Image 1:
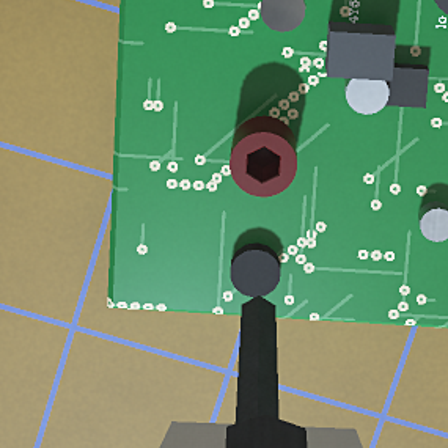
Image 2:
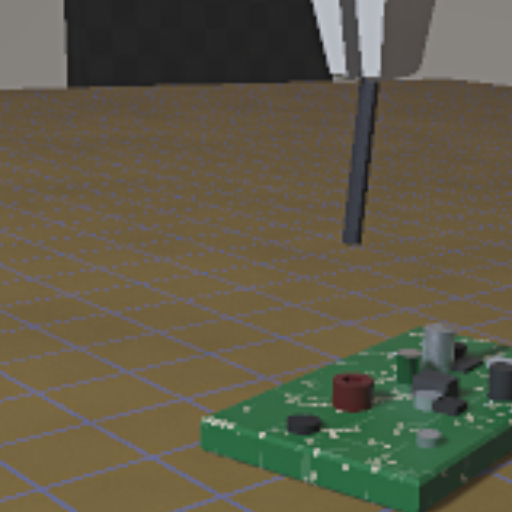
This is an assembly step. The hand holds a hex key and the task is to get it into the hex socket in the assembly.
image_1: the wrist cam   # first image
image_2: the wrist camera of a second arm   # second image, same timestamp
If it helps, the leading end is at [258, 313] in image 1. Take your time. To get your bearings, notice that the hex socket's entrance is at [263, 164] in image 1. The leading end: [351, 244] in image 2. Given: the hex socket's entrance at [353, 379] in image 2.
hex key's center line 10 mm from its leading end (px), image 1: [257, 372]
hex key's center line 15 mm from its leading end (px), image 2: [360, 159]
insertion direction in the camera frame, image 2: [-0.05, 0.95, 0.30]
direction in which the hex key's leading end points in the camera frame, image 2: [-0.12, 0.97, 0.20]
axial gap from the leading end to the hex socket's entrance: 26.2 mm
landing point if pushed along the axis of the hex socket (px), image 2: [347, 382]
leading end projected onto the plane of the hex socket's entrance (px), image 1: [263, 182]
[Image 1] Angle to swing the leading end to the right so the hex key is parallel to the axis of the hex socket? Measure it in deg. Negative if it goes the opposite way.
1
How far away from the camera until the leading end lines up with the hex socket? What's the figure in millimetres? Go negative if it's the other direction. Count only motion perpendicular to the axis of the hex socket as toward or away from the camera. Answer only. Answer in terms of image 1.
-2.1
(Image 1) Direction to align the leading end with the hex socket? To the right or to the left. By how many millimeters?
0.1 mm left
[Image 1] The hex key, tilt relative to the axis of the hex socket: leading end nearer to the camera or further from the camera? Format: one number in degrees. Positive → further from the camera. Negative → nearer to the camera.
8
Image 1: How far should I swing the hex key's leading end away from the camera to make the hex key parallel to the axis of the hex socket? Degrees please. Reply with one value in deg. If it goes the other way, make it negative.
-8
